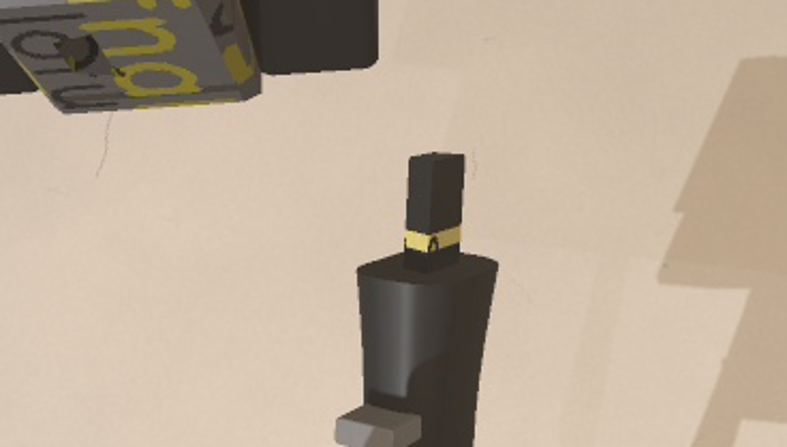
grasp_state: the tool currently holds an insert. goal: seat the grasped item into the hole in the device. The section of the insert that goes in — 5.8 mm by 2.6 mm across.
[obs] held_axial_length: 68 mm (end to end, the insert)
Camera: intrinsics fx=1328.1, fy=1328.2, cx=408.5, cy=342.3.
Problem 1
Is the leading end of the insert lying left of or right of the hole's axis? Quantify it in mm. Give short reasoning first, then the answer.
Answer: Leading end at [435, 156], hole at [84, 57]
Gap along the axis ≈ 1.3 mm
Pushed straight in, it lands at [434, 140]
Its miss has a component of 347.2 px right
Scale that way ≈ 13.35 px/mm
Offset = 347.2 / 13.35 = 26.0 mm
Answer: right, 26.0 mm
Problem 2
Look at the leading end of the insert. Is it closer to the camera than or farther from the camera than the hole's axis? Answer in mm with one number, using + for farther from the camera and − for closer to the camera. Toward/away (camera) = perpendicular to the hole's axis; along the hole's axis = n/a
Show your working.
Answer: Leading end at [435, 156], hole at [84, 57]
Gap along the axis ≈ 1.3 mm
Pushed straight in, it lands at [434, 140]
Its miss has a component of 80.4 px farther from the camera
Scale that way ≈ 5.66 px/mm
Offset = 80.4 / 5.66 = 14.2 mm
Answer: 14.2
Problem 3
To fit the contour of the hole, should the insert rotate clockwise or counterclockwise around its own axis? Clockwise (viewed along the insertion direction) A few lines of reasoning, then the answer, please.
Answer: Across its leading end, its midline runs from [421, 154] to [449, 157]
Matched to the hole, that would run from [419, 155] to [451, 157]
So it's rolled about 24° counterclockwise
Answer: clockwise
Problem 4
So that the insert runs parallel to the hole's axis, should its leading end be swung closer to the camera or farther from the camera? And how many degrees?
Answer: farther, 31 degrees
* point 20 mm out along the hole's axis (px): [76, 336]
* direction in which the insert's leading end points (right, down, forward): [0.05, -0.96, -0.27]
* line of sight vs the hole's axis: 64 degrees
